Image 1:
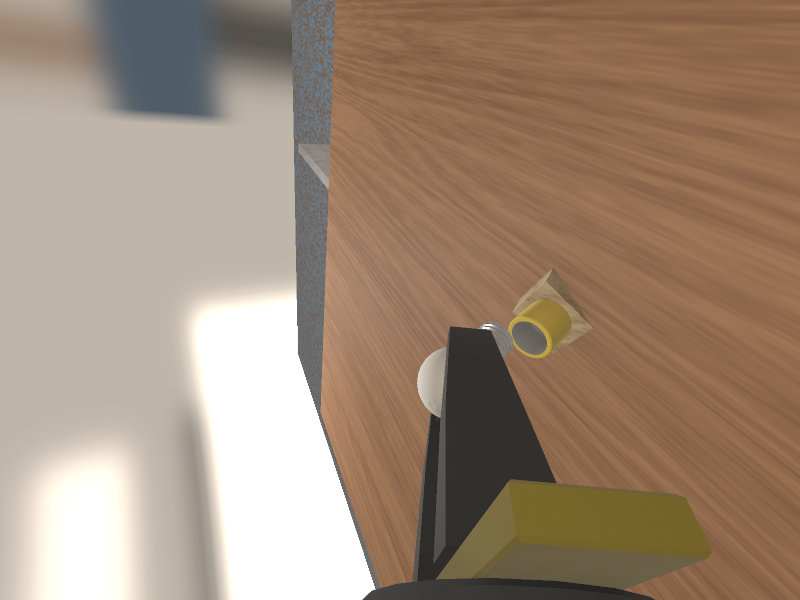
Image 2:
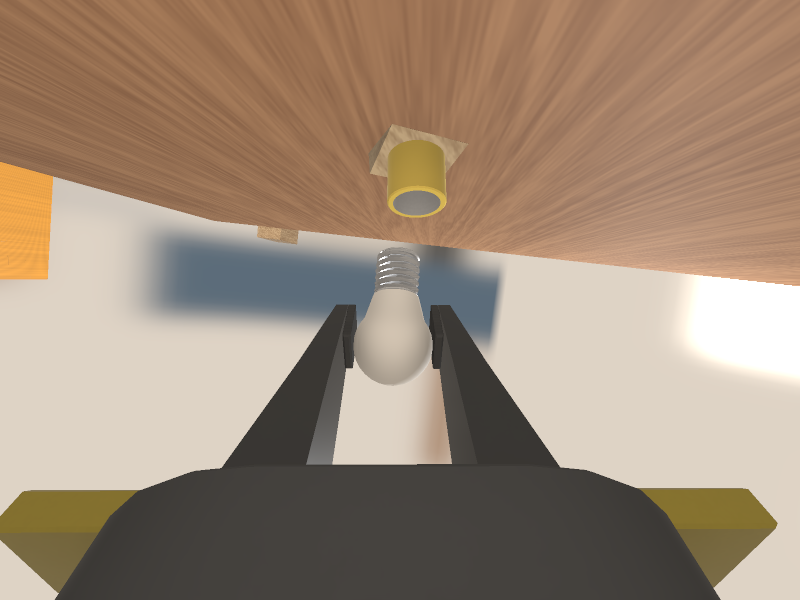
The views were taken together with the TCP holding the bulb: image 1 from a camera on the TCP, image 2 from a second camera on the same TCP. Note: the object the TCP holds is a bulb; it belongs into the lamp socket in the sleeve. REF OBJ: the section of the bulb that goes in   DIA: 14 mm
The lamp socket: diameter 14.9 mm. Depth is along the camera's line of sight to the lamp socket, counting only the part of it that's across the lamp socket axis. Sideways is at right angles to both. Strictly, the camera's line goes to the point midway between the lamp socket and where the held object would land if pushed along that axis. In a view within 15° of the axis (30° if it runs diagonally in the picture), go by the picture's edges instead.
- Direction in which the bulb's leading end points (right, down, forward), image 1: [0.64, -0.43, 0.63]
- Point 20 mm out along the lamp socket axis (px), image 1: (499,364)
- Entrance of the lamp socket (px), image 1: (528,338)
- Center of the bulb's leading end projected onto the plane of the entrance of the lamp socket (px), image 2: (398,214)
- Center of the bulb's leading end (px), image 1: (496,337)
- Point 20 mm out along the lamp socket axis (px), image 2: (417,263)
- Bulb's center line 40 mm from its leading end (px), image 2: (390,384)
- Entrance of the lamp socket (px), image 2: (416,203)
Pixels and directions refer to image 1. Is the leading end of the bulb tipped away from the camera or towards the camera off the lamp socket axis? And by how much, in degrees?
Away, 5°
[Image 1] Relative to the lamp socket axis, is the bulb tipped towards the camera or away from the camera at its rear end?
Towards
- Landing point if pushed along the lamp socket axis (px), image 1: (518,318)
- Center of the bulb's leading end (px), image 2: (398,257)
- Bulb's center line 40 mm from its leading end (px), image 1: (432,404)
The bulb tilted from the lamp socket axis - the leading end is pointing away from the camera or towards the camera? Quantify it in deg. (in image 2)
Away, 6°
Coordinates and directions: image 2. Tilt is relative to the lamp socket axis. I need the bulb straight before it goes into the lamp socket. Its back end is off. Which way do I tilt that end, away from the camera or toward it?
Away from the camera.
